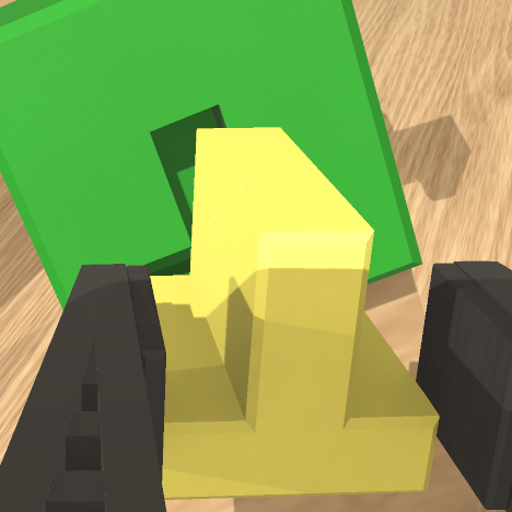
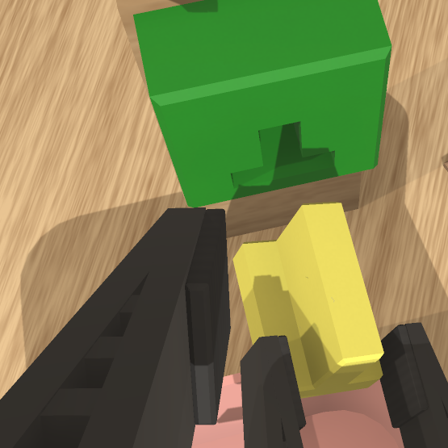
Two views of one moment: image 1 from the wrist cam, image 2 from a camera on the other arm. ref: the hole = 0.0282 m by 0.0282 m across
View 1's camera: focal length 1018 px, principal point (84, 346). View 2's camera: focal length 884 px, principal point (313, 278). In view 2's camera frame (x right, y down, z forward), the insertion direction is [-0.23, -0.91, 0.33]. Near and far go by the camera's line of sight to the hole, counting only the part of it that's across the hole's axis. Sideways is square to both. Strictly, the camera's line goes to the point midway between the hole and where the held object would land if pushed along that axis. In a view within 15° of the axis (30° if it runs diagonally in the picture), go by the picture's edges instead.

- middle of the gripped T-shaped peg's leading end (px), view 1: (230, 234)
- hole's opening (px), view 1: (215, 205)
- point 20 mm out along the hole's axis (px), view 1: (238, 252)
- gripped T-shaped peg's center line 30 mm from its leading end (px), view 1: (282, 334)
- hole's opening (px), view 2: (282, 153)
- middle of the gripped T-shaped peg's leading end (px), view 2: (300, 227)
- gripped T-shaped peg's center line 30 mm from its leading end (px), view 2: (331, 342)
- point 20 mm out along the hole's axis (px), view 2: (299, 222)
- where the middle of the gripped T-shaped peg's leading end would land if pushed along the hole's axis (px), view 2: (280, 145)
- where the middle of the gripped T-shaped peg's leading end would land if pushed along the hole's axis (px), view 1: (204, 181)
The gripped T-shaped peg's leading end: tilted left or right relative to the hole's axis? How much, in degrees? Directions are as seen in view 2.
left, 0.6°
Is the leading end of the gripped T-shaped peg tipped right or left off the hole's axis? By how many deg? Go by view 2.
left, 0.6°
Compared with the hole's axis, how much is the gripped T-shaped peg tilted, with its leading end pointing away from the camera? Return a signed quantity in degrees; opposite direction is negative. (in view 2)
0.0
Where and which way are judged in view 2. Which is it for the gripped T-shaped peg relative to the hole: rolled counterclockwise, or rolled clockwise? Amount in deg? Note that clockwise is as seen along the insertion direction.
clockwise, 21.7°
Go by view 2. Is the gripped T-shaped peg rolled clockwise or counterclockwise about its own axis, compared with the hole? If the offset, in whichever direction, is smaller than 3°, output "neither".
clockwise
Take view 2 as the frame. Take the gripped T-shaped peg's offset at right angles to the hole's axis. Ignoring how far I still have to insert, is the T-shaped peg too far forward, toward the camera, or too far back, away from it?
It's too far forward.
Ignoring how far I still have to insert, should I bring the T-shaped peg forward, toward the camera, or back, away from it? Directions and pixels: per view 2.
I should bring it back.
